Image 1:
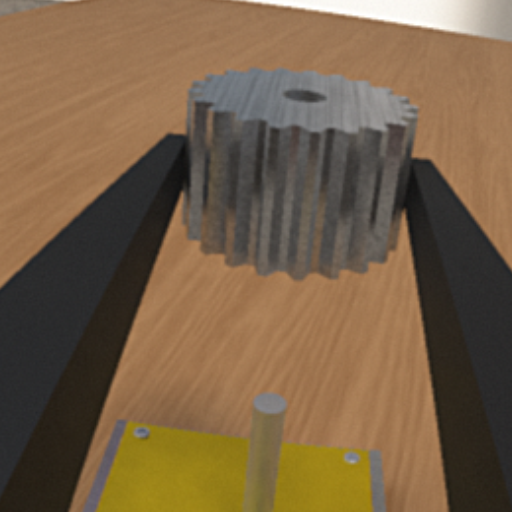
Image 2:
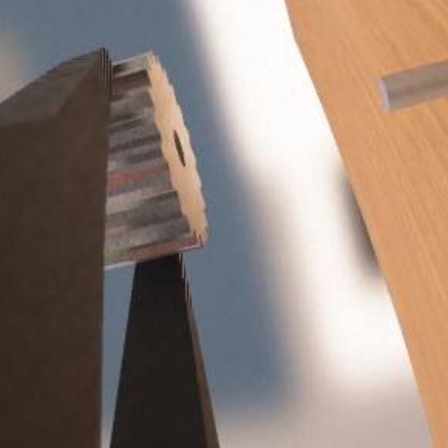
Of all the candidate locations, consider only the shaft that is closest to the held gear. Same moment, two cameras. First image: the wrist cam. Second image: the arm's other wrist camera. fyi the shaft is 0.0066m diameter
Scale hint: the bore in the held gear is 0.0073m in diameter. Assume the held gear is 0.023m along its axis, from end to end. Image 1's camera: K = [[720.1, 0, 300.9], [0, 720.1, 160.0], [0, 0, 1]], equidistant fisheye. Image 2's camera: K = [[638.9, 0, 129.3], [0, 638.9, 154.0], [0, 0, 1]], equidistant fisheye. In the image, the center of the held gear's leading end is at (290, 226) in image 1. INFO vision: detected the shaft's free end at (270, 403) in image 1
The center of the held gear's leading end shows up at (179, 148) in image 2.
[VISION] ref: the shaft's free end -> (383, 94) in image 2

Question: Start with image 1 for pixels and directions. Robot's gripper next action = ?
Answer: It's lined up and straight, so guide it straight on.
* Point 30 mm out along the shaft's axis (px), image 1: (285, 272)
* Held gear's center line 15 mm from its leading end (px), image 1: (299, 144)
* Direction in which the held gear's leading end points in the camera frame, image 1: [-0.10, 0.93, 0.34]
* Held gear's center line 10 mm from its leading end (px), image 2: (128, 162)
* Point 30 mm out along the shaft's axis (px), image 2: (226, 136)
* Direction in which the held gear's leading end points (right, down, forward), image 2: [0.94, -0.26, -0.22]
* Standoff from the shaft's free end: 38.9 mm
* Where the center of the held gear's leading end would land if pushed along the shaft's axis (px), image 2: (383, 94)
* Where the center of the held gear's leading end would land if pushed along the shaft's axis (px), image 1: (270, 402)
